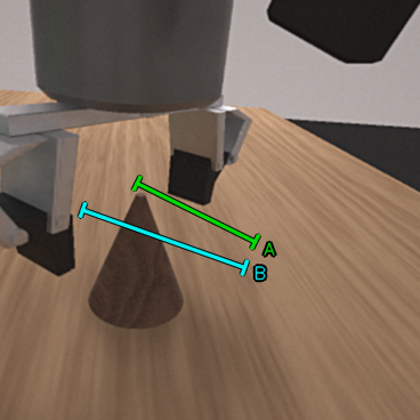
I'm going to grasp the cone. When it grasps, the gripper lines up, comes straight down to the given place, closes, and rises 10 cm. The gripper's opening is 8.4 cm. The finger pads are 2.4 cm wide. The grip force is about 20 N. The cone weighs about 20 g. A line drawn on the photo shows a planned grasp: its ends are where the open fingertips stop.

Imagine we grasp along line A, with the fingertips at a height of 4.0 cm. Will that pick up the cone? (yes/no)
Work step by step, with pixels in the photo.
Open fingertips: (137, 183) and (255, 241)
Way in: clear.
Between the pads: nothing. They close 1.2 cm to the side of it.
Answer: no
